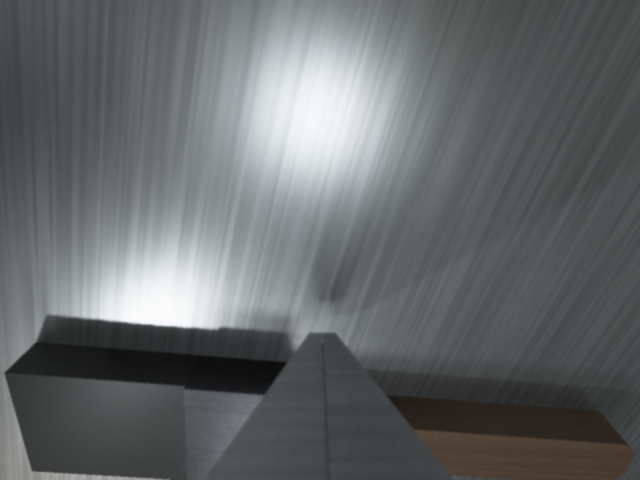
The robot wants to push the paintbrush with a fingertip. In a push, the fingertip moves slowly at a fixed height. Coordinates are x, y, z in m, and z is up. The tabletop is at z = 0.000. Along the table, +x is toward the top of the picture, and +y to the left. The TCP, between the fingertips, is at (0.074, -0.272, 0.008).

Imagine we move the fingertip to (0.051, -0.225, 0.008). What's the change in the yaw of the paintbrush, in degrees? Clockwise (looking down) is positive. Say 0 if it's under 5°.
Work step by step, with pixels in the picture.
The push goes from (321, 342) to (156, 409).
In the picture, it goes mostly left.
The center of mass is at (290, 426). Projected to the push's height, it's at (290, 431).
The push's line passes above the center of mass.
Pushing left, above the center of mass, turns it counterclockwise.
Answer: -10

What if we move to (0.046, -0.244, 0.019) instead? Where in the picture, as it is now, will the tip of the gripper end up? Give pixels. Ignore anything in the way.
(213, 457)

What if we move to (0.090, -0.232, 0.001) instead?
(164, 277)

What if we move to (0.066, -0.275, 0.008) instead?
(333, 366)

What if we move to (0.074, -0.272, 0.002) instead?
(321, 327)
